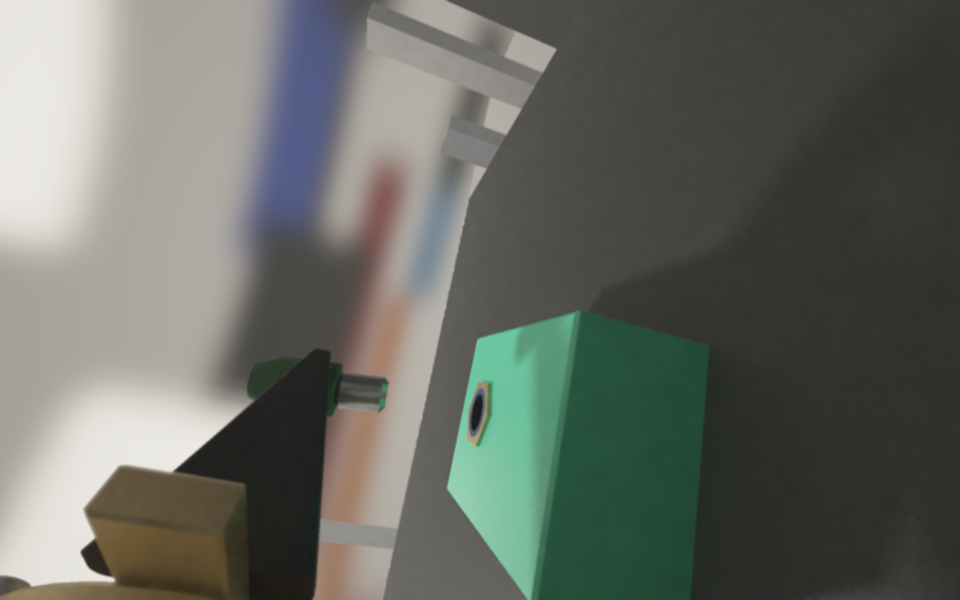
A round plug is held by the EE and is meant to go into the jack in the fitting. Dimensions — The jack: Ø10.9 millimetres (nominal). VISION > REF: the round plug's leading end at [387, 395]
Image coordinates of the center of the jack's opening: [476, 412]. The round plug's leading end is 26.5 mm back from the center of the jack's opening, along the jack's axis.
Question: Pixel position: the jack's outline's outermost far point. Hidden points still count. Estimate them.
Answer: [471, 411]

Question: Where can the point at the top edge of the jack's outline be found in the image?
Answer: [480, 393]

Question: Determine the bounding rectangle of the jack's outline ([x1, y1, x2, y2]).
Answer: [470, 393, 483, 431]

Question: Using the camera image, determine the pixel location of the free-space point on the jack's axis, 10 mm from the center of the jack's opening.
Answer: [444, 405]

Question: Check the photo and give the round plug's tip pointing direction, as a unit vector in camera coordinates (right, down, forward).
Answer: [0.98, 0.15, 0.16]

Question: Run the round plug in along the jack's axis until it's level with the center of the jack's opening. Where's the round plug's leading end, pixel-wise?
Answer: [474, 412]

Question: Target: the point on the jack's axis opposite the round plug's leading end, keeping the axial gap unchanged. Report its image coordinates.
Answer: [387, 394]

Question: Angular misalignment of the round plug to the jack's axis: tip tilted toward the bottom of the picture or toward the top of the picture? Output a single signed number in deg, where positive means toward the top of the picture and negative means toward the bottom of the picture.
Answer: 5

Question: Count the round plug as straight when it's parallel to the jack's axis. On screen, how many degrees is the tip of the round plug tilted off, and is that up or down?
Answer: 5°, up

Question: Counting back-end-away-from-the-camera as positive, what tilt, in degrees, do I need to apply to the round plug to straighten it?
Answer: -6 degrees

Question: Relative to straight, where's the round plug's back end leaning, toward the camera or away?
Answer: It's leaning away from the camera.

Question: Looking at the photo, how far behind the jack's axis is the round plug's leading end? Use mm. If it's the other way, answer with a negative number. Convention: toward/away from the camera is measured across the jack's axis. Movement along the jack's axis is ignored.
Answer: 2.3

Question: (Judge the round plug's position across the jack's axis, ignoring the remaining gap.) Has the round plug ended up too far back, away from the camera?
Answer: Yes

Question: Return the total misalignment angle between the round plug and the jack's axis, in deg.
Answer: 7°
